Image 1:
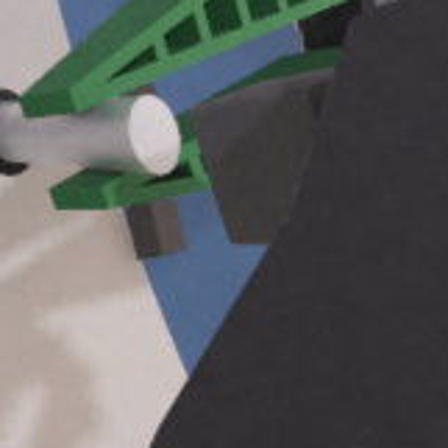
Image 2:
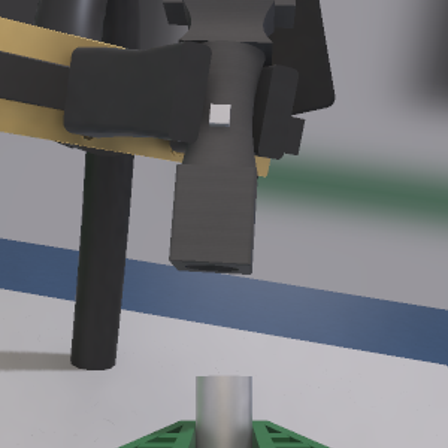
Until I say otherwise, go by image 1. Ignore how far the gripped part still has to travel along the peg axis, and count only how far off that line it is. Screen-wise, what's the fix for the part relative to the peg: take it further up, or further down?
Take it further up on the screen.
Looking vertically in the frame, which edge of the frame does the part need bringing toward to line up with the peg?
The top edge
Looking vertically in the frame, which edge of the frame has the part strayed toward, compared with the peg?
The bottom edge
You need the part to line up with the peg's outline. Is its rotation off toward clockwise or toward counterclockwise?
It's off toward clockwise.
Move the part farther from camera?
Yes
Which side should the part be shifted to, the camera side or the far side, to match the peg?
The far side, 0.8 mm.
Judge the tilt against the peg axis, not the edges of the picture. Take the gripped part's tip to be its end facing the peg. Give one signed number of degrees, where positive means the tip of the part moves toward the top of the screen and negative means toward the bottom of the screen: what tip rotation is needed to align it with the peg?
5
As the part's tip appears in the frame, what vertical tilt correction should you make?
Tip tilted up
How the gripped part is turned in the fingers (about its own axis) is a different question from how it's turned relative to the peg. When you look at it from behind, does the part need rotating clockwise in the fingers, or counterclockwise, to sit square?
counterclockwise
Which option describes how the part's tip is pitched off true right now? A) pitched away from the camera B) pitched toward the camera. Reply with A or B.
B
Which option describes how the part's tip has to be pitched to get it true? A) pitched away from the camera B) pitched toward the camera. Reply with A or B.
A
